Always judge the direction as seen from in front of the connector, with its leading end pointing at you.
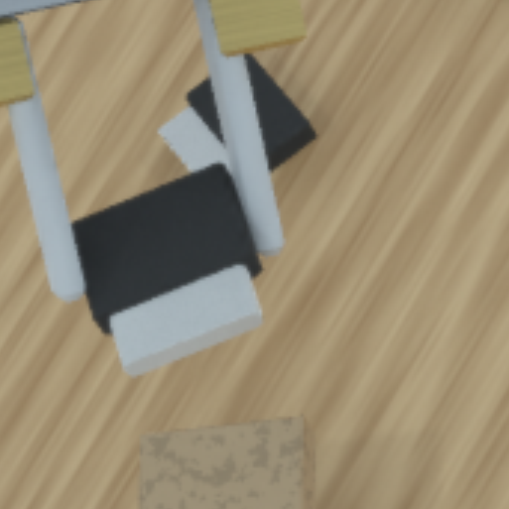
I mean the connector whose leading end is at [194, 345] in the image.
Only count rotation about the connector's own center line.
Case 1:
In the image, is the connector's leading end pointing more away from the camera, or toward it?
Toward

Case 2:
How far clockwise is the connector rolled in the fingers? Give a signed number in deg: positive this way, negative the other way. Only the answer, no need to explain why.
-16

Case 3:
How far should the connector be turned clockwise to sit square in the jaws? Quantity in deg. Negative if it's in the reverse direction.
16
